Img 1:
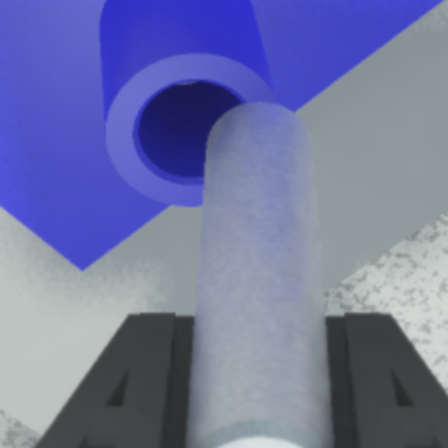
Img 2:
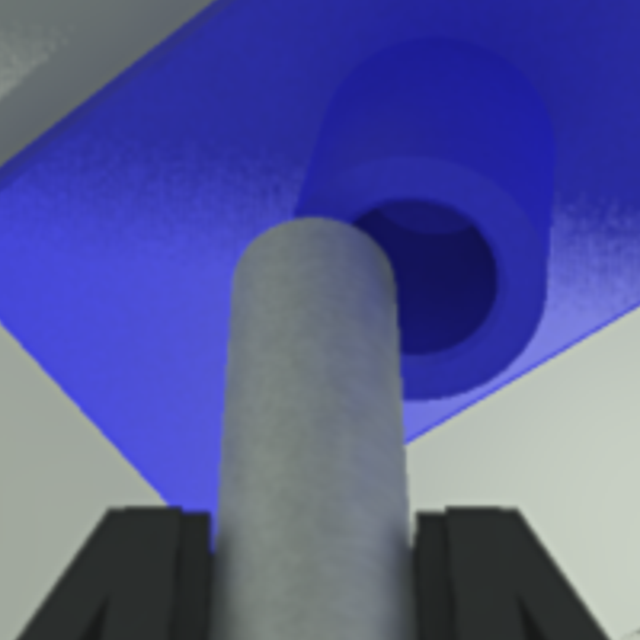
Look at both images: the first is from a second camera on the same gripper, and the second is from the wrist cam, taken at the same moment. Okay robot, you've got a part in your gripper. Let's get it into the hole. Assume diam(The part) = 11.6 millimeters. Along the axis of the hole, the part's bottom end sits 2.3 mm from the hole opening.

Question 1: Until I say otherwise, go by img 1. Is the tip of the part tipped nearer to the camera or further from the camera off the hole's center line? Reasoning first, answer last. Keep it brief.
If it were straight, the part would be seen about 34° from end-on
It's seen about 29° from end-on
Its back end leans 34 - 29 = 5° nearer to the camera, so its tip points further from the camera
Answer: Further
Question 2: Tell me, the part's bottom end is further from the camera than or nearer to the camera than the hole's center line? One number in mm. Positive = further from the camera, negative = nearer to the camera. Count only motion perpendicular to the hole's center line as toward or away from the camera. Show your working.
Img 1: tip at [259, 146], hole at [194, 134]
Img 2: tip at [313, 284], hole at [412, 284]
Let g be the gap along the axis, d the offset away from img 1's camera, and s the offset to the right in img 1
s ≈ 6.7 mm
In img 1 it looks 2.3 mm out along the axis: 0.54 g + 0.84 d - 0.04 s = 2.3
In img 2 it looks 1.2 mm out along the axis: 0.46 g - 0.86 d + 0.24 s = 1.2
Solving: g = 2.2 mm, d = 1.6 mm
Answer: 1.6
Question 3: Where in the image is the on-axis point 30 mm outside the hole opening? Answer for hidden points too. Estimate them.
[223, 311]
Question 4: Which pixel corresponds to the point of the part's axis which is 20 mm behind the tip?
[259, 249]
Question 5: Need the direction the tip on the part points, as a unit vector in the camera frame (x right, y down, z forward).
[0.00, -0.65, 0.76]
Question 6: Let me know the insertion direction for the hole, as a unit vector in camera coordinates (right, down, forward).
[-0.13, -0.69, 0.71]
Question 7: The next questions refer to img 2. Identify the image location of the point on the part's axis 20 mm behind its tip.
[313, 448]
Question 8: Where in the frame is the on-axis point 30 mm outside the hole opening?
[369, 515]
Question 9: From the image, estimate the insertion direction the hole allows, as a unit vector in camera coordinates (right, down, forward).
[0.13, -0.60, 0.79]
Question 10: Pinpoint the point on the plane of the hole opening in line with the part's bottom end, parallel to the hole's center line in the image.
[317, 270]
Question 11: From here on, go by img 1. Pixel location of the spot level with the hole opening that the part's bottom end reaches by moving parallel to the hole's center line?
[257, 135]
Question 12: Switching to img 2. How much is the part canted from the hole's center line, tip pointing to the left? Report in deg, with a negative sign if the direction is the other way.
8
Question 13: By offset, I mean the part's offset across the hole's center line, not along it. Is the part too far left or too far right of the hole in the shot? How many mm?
Left, 6.9 mm
